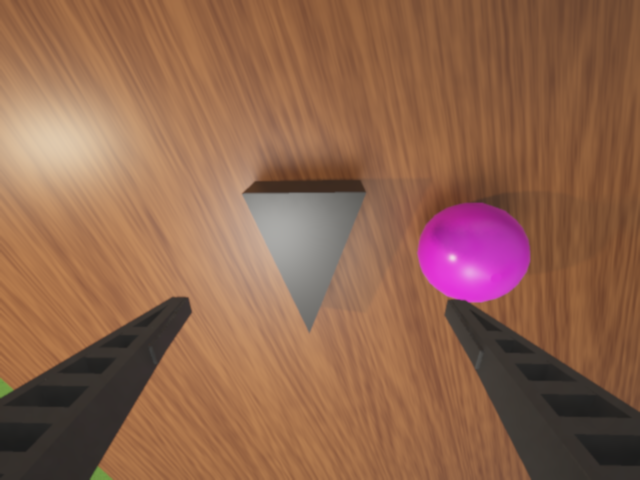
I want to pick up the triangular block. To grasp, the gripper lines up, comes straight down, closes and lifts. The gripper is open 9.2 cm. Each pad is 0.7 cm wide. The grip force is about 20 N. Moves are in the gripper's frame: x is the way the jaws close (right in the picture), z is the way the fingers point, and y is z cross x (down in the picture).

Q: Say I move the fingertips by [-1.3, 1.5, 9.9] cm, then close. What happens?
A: It's held firmly, and lifts cleanly.

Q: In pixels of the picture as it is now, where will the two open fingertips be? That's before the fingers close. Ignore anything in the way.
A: [238, 235] and [369, 235]

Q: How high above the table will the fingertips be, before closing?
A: 1.1 cm
